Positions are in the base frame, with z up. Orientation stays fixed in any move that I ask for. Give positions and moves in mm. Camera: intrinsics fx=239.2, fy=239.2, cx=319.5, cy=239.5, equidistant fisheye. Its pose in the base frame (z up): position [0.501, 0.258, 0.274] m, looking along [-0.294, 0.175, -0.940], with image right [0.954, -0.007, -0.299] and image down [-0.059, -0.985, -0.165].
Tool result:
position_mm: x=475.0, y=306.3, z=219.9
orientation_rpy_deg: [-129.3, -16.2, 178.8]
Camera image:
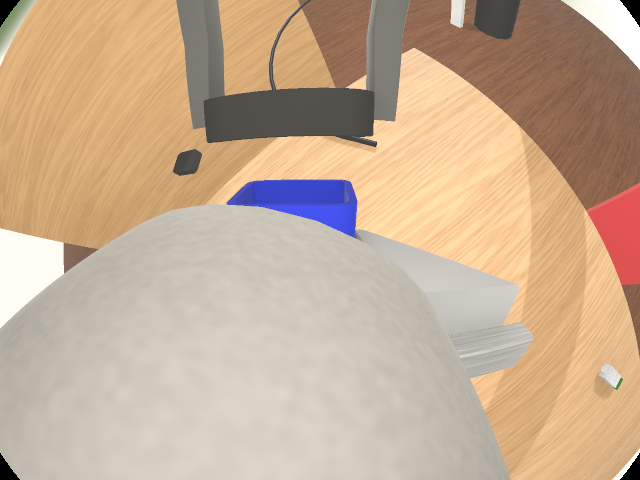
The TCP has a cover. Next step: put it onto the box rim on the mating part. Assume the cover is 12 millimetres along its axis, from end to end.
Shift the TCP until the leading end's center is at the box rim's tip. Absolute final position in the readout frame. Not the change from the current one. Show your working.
Now at x=475.0, y=306.3, z=219.9
Move by x=-3.8, y=-15.2, z=-12.0
x: 475.0 - 3.8 = 471.2
y: 306.3 - 15.2 = 291.1
z: 219.9 - 12.0 = 207.9
Final answer: x=471.2, y=291.1, z=207.9

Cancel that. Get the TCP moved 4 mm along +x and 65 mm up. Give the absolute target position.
x=479.0, y=306.3, z=284.9
